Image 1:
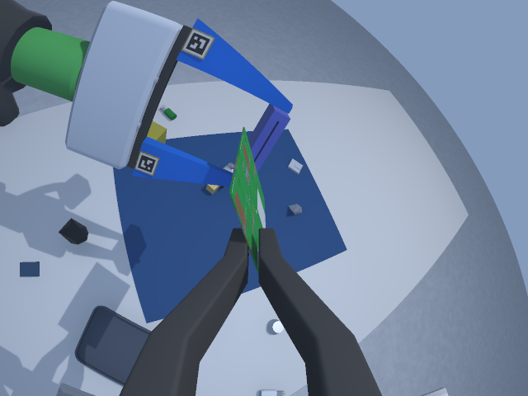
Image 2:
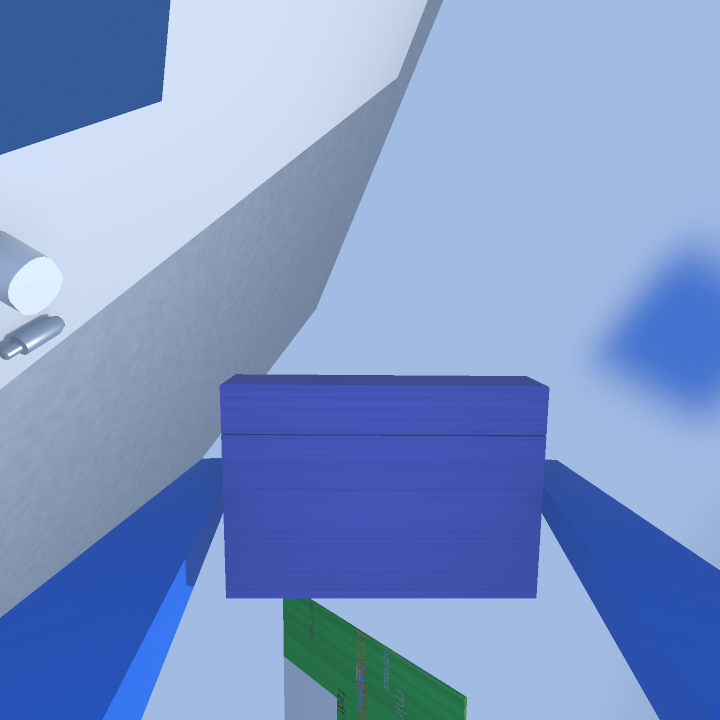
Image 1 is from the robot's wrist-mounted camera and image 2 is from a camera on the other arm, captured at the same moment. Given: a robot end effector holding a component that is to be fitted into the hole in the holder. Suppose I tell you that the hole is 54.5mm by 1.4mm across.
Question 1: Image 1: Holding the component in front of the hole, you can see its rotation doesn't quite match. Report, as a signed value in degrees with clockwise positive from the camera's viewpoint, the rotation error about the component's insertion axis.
-43 degrees
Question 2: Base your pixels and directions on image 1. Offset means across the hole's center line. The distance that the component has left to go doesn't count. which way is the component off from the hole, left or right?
left
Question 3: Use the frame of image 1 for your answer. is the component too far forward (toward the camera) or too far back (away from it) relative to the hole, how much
too far back, 4 mm
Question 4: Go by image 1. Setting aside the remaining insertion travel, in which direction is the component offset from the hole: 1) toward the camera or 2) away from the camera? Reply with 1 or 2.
2
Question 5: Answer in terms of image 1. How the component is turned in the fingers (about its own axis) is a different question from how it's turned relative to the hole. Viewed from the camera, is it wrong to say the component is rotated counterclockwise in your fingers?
No
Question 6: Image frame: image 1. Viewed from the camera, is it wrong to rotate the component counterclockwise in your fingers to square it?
Yes
